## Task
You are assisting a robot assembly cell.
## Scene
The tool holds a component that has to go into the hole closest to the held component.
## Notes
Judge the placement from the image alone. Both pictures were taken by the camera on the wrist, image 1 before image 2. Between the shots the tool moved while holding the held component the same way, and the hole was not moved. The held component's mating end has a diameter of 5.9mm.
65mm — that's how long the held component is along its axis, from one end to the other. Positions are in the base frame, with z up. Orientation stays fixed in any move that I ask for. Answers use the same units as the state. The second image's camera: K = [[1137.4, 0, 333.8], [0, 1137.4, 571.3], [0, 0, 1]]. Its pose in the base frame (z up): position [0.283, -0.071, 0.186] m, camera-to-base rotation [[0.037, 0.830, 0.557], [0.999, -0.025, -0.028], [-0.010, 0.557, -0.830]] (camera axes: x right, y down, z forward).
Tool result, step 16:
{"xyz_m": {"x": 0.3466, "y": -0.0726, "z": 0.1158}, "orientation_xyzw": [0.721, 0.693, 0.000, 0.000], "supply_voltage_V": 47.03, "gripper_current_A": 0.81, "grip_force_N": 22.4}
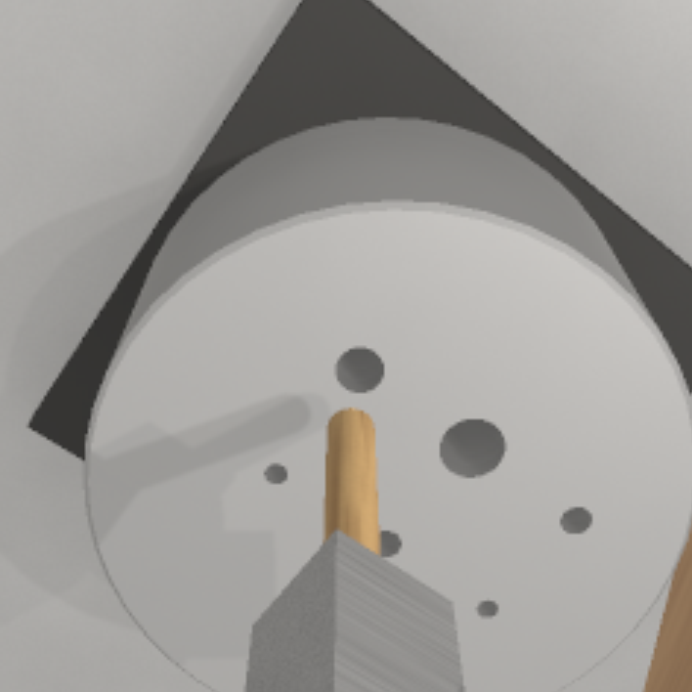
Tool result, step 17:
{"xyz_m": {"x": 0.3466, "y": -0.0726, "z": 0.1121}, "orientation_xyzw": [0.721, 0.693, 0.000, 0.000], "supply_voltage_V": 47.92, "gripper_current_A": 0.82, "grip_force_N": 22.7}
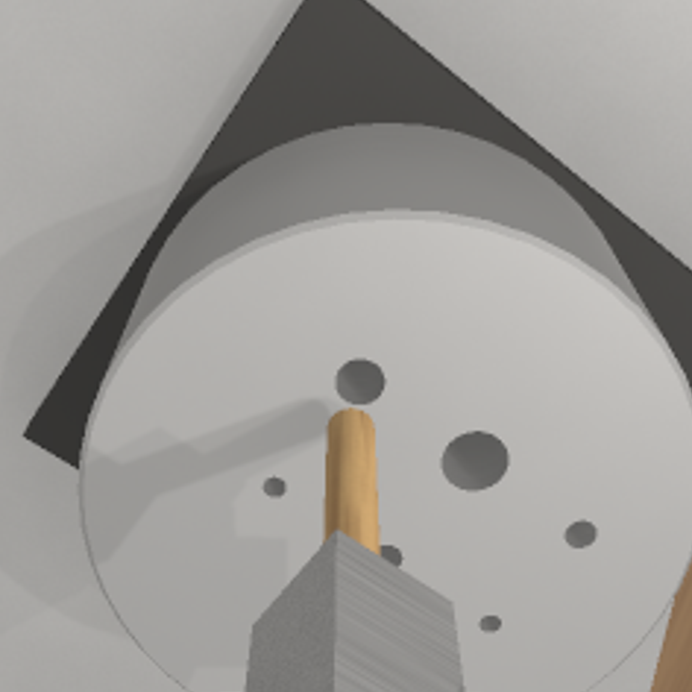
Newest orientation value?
[0.721, 0.693, 0.000, 0.000]

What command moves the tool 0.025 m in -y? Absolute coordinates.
{"x": 0.3466, "y": -0.0976, "z": 0.1121}

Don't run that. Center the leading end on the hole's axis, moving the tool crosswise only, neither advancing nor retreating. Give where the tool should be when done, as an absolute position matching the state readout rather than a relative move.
{"x": 0.3437, "y": -0.0713, "z": 0.1121}

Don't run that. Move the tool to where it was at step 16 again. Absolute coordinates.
{"x": 0.3466, "y": -0.0726, "z": 0.1158}
